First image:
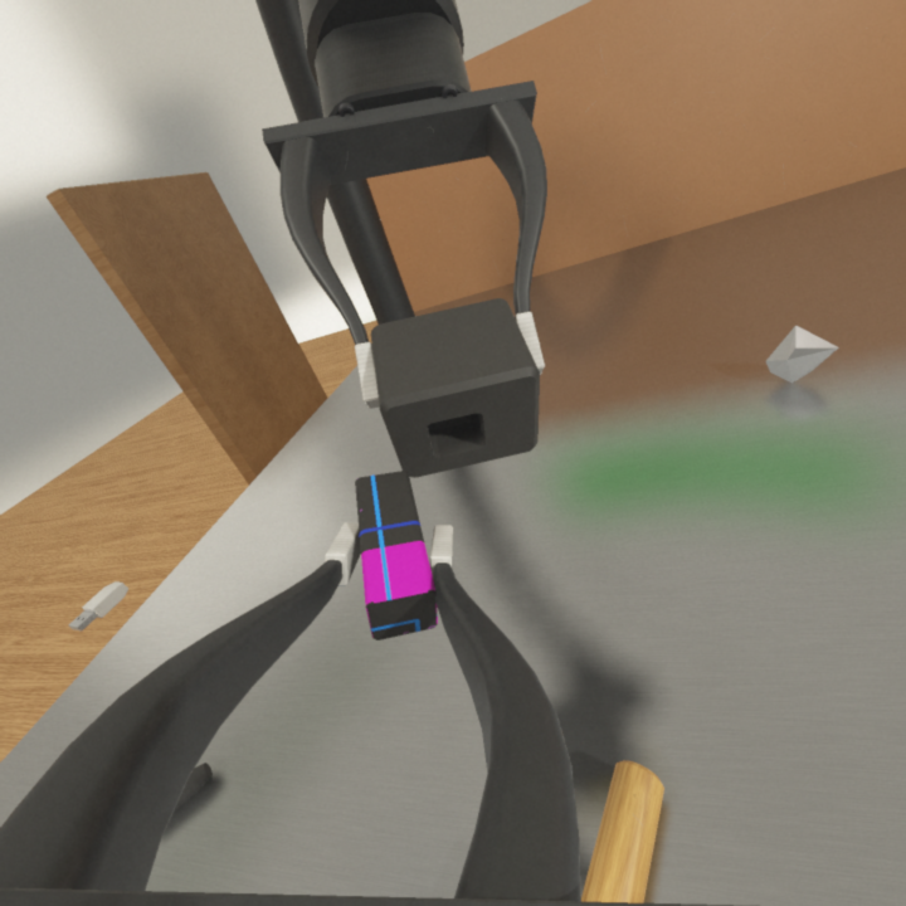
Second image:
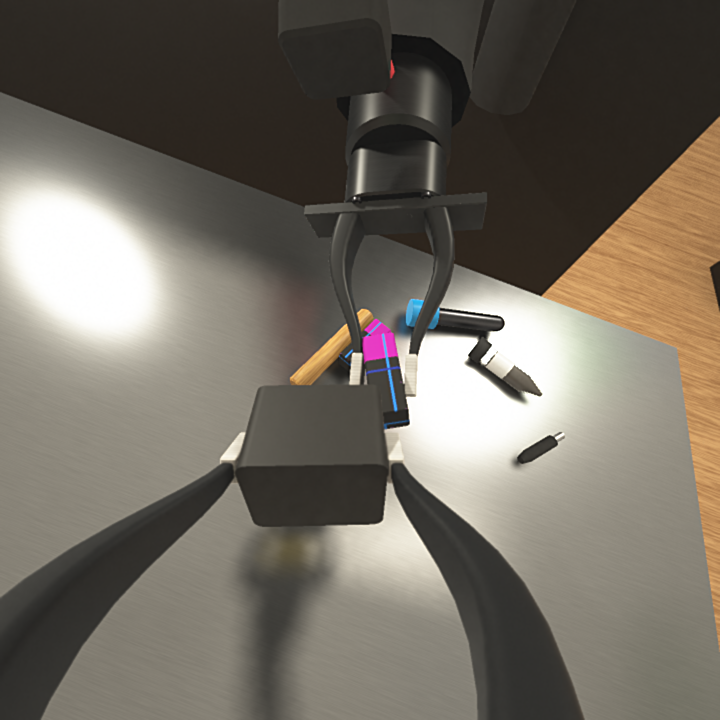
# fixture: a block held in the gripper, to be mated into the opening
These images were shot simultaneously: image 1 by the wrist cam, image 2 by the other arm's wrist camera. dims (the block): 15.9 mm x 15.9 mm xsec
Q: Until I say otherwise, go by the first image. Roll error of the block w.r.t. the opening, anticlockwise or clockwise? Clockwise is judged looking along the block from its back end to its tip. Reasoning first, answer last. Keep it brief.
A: Across its tip, its midline runs from (357, 497) to (410, 488)
Matched to the opening, that would run from (358, 500) to (409, 485)
So it's rolled about 10° clockwise
Answer: clockwise

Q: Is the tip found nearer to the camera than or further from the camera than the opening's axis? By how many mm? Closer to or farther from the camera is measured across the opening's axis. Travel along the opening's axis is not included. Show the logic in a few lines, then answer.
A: The first image: tip at (384, 493), opening at (457, 436)
The second image: tip at (391, 420), opening at (330, 417)
Let g be the gap along the axis, d the offset away from the first image's camera, and s the offset to the right in the first image
s ≈ -24.5 mm
In the first image it looks 11.1 mm out along the axis: 0.77 g + 0.63 d + 0.08 s = 11.1
In the second image it looks -0.3 mm out along the axis: 0.76 g - 0.64 d - 0.1 s = -0.3
Solving: g = 6.8 mm, d = 12.4 mm
Answer: further, 12.4 mm

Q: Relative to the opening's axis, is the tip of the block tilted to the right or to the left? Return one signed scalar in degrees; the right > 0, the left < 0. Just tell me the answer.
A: -3

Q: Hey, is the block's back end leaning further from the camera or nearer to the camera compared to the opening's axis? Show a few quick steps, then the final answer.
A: If it were straight, the block would be seen about 56° from end-on
It's seen about 43° from end-on
Its back end leans 56 - 43 = 13° nearer to the camera, so its tip points further from the camera
Answer: nearer

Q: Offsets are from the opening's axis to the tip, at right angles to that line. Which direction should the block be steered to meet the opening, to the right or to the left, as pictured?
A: It should be steered to the right.
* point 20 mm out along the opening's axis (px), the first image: (471, 492)
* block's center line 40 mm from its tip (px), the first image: (402, 607)
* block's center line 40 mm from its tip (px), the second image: (379, 348)
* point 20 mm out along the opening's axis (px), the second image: (332, 381)
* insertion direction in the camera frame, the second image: [0.03, 0.64, -0.77]
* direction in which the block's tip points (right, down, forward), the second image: [0.10, 0.79, -0.61]
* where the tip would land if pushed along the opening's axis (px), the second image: (392, 433)
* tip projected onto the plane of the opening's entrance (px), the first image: (382, 475)

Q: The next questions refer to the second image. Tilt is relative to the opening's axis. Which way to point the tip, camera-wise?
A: Toward the camera.

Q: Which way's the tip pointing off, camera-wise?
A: Away from the camera.
